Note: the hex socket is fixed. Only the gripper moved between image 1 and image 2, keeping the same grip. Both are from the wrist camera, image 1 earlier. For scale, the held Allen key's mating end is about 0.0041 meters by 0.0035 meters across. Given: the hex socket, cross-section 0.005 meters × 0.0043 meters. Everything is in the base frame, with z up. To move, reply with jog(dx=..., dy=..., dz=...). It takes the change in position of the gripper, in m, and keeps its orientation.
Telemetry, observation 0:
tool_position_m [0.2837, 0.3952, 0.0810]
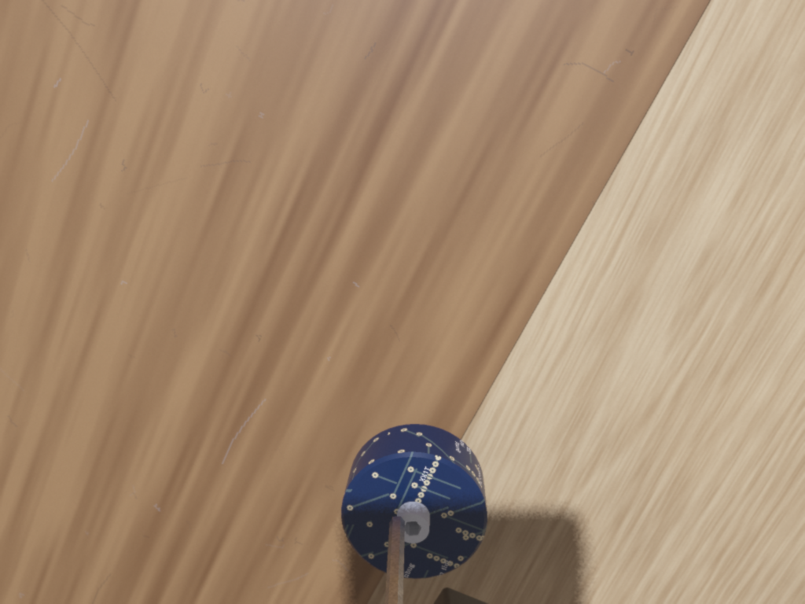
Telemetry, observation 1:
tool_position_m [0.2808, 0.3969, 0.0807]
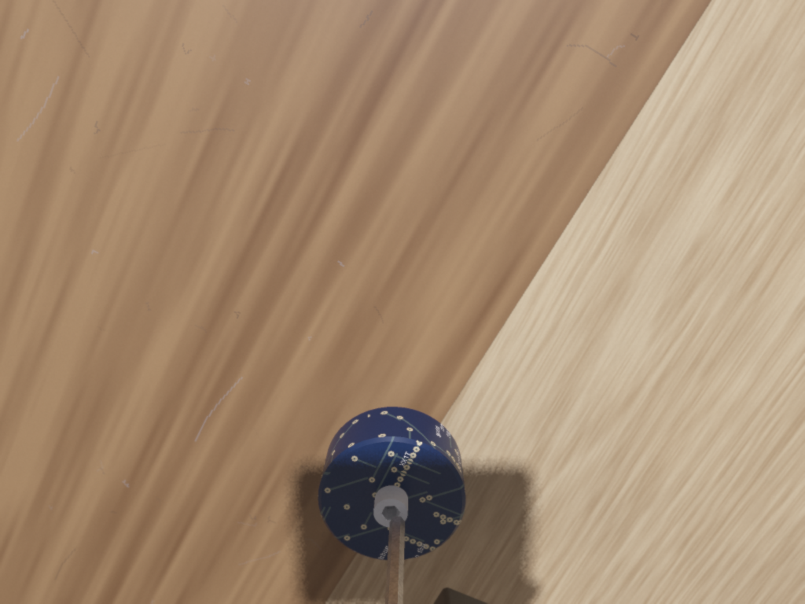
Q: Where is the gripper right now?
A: [0.2808, 0.3969, 0.0807]
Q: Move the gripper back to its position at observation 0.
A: jog(dx=0.0029, dy=-0.0017, dz=0.0003)
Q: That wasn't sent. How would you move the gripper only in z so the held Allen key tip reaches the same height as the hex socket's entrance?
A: jog(dx=0.0000, dy=0.0000, dz=-0.0015)
